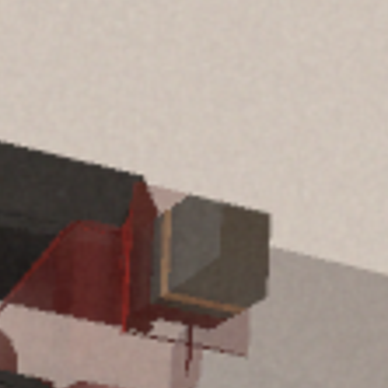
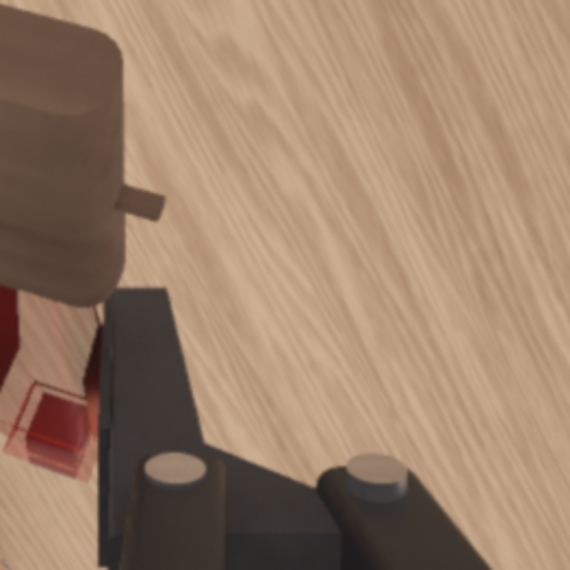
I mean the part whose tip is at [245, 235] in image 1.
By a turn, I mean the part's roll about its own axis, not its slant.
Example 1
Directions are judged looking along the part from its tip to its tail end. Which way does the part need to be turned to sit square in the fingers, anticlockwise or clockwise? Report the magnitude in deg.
Clockwise, 19°

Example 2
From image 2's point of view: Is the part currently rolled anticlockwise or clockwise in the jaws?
Clockwise
